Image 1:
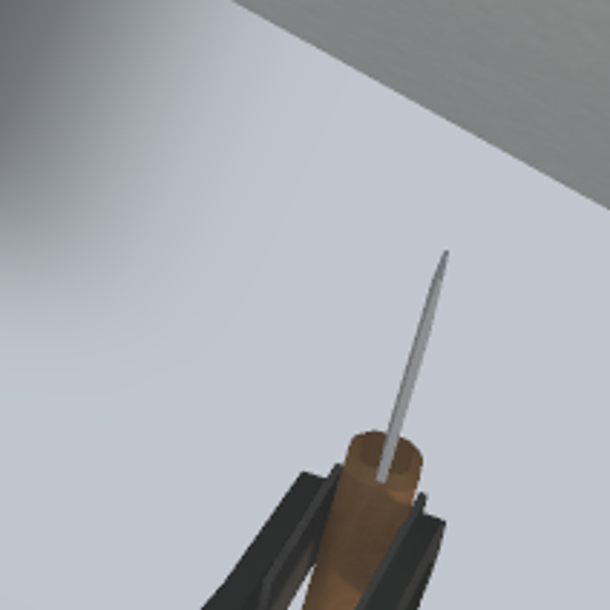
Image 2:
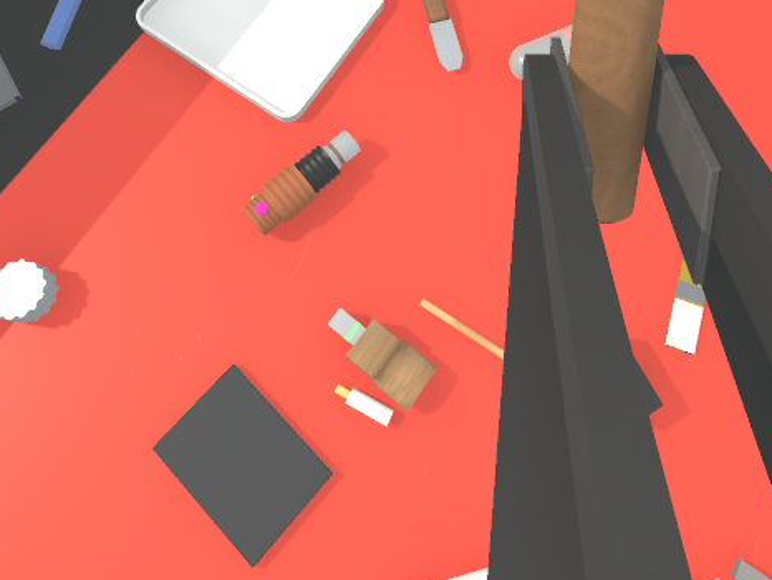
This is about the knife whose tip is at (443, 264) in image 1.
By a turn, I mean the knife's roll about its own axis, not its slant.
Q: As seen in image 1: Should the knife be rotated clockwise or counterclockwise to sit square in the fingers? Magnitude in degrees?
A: 11 degrees clockwise

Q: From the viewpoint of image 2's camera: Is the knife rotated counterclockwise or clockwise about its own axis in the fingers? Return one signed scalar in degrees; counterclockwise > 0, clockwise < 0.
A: -11

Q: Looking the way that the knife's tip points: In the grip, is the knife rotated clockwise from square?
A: Yes
